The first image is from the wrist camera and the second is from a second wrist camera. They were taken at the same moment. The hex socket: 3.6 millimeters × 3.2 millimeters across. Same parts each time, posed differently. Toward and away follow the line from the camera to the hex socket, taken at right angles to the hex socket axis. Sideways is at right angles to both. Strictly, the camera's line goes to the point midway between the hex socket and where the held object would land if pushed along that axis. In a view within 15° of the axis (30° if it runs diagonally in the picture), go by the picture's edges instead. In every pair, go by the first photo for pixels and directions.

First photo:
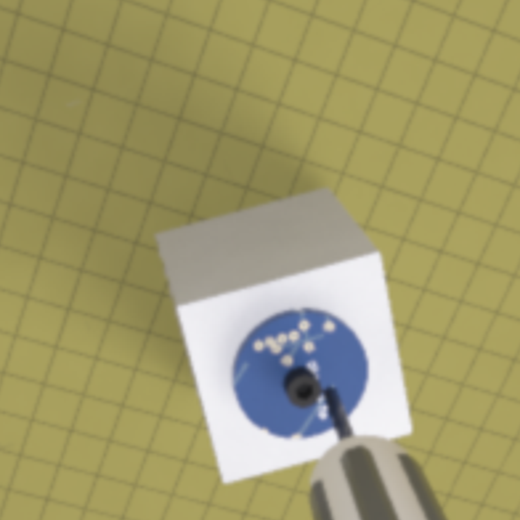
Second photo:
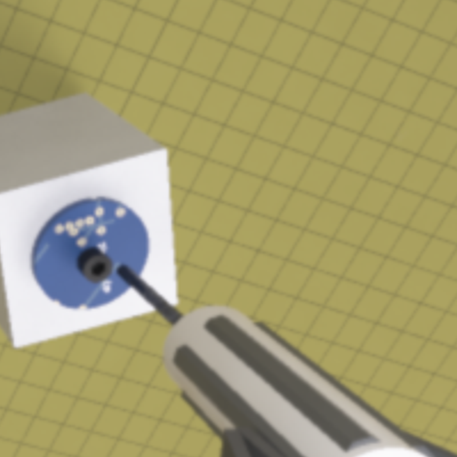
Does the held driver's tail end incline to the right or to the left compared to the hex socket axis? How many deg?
Left, 2 deg
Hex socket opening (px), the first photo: [304, 392]
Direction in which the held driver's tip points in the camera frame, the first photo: [0.00, -0.33, 0.94]

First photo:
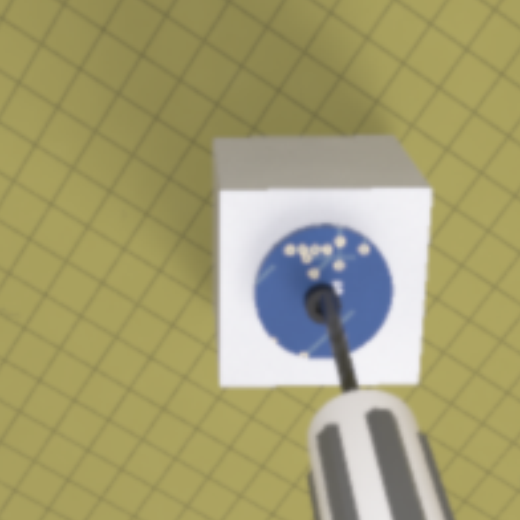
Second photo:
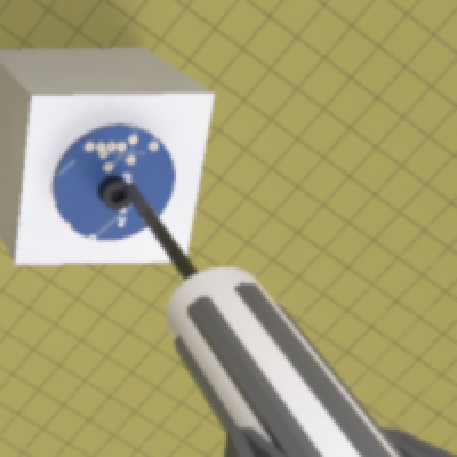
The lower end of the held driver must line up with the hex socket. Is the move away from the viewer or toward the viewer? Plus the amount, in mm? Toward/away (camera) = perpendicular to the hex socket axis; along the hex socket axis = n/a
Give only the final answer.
Away, 3.7 mm
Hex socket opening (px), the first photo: [323, 307]
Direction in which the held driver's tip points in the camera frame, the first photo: [-0.01, -0.53, 0.85]
